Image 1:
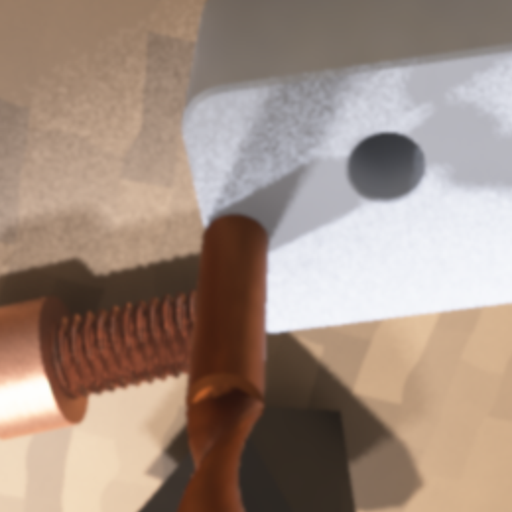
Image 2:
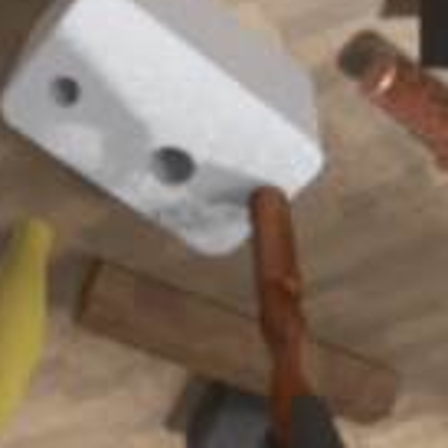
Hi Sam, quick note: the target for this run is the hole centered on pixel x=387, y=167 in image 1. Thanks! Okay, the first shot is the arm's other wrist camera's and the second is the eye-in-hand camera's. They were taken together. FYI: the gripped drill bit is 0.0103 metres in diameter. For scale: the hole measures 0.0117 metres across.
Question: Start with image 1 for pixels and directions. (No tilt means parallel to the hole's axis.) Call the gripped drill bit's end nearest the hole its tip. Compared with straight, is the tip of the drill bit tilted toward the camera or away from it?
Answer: The tip is tilted 3° toward the camera.
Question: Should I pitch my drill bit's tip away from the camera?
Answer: Yes.
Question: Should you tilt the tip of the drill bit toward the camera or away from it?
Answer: away
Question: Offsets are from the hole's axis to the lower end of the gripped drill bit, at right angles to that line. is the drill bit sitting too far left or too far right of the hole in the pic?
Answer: too far left
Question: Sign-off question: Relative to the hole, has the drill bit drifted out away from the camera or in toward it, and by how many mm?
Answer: Out away from the camera, 12.2 mm
